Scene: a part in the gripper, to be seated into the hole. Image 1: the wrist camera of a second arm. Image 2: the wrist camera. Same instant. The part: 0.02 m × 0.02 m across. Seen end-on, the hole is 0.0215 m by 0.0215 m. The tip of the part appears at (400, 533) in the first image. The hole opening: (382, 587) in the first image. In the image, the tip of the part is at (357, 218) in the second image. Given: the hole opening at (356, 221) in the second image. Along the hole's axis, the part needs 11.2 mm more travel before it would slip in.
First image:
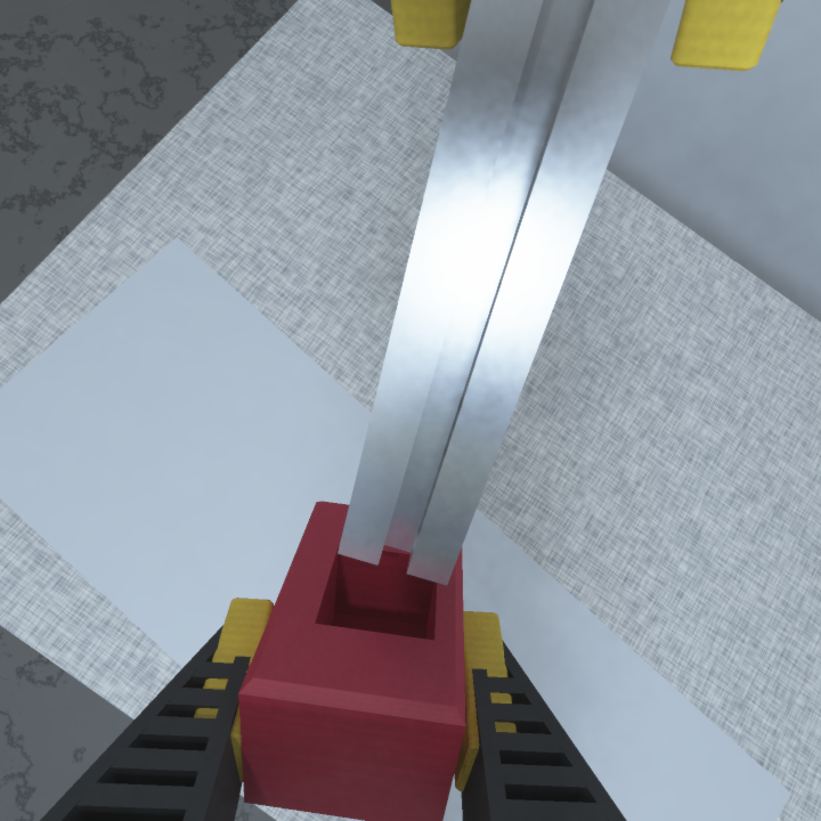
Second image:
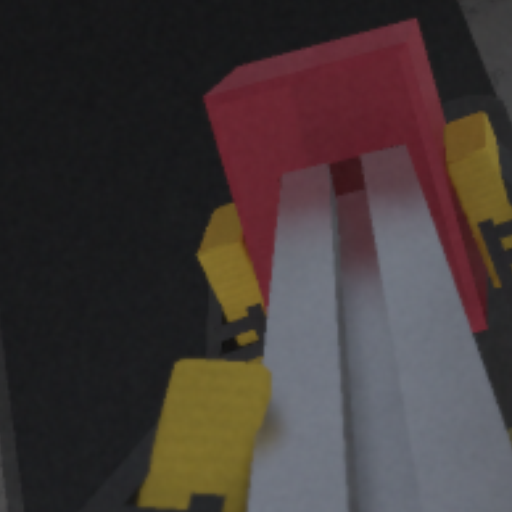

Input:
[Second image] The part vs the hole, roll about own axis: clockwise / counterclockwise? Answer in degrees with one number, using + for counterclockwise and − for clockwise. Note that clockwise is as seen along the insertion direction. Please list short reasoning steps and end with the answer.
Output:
Across its tip, its midline runs from (295, 234) to (418, 203)
Matched to the hole, that would run from (296, 237) to (417, 200)
So it's rolled about 3° clockwise
=> -3

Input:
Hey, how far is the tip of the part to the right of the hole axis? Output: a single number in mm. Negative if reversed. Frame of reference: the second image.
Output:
0.0

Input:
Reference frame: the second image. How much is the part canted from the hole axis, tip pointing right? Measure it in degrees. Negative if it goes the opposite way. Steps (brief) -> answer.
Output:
Tip at (357, 218)
50 mm back along its center line: (372, 332)
If it were straight, that would be at (315, 342)
The difference has a component of 51.4 px right
At about 8.35 px/mm, that's 51.4 / 8.35 = 6.2 mm
Its rear end leans asin(6.2 / 50) = 7° that way, so its tip points left
=> -7

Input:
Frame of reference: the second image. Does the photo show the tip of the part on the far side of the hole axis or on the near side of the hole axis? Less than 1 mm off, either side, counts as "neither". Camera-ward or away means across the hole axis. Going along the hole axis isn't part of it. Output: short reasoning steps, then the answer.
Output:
The second image: tip at (357, 218), hole at (356, 221)
The first image: tip at (400, 533), hole at (382, 587)
Let g be the gap along the axis, d the offset away from the second image's camera, and s the offset to the right in the second image
s ≈ 0.0 mm
In the second image it looks -0.4 mm out along the axis: 0.31 g + 0.95 d = -0.4
In the first image it looks 10.2 mm out along the axis: 0.72 g - 0.56 d - 0.42 s = 10.2
Solving: g = 11.0 mm, d = -4.0 mm
=> near side

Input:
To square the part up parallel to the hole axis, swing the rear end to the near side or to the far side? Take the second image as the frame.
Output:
far side

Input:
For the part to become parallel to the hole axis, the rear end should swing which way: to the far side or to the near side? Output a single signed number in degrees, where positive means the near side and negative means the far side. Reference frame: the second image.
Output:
-4

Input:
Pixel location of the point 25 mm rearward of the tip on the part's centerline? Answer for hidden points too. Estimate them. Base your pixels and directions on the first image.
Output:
(434, 422)

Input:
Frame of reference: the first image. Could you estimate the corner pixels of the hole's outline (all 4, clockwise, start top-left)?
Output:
(338, 544), (438, 558), (434, 640), (314, 623)

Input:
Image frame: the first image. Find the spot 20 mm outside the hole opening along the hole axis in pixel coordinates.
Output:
(391, 504)

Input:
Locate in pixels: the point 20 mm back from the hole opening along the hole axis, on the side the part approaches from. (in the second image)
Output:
(343, 260)

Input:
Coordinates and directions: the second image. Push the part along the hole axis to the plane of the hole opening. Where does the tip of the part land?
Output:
(364, 199)

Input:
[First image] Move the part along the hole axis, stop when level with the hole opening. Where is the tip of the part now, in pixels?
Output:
(395, 577)
